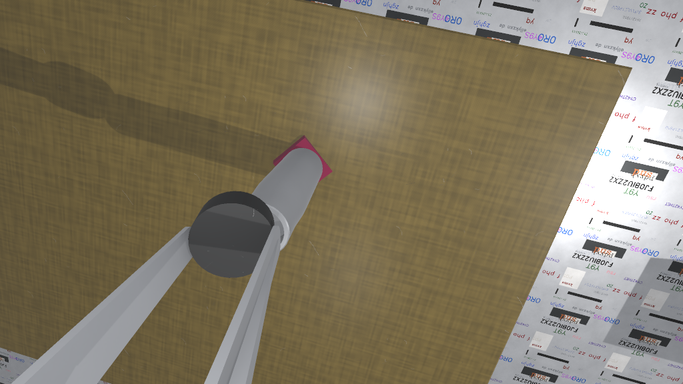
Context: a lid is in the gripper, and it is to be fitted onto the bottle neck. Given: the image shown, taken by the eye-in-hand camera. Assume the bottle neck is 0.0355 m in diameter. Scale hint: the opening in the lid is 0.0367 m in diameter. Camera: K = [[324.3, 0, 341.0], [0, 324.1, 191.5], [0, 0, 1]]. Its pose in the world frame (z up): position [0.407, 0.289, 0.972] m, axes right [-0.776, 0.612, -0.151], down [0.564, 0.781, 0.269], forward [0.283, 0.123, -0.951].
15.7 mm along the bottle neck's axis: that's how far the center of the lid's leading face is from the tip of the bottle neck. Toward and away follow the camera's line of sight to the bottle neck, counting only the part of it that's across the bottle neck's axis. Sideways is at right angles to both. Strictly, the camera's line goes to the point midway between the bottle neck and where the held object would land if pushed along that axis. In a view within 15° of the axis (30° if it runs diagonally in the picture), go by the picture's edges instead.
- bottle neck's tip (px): (259, 230)
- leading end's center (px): (236, 226)
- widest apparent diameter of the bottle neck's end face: 58 px
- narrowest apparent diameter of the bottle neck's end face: 49 px
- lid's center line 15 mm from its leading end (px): (233, 238)
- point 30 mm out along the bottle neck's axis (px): (241, 258)
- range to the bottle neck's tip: 19.9 cm
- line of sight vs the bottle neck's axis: 33 degrees
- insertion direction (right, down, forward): [0.08, -0.35, 0.93]
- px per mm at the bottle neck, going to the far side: 1.5
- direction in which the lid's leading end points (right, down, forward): [-0.19, -0.31, 0.93]
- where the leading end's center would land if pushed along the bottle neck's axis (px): (247, 213)
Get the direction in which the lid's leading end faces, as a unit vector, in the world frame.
[0.24, -0.24, -0.94]
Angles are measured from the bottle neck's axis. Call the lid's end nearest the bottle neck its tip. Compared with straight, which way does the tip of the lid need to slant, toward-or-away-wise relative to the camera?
Toward the camera
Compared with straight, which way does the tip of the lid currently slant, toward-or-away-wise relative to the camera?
Away from the camera
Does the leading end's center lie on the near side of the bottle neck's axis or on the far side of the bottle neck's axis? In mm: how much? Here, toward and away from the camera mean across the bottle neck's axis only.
near side, 4.2 mm
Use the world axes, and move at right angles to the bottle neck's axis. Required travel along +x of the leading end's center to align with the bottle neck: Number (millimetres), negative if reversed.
+1.4
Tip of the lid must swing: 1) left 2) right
2
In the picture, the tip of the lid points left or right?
left
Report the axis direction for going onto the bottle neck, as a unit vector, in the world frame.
[0.00, -0.11, -0.99]
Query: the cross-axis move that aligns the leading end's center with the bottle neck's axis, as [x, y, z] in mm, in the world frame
[1.4, 12.4, -1.4]
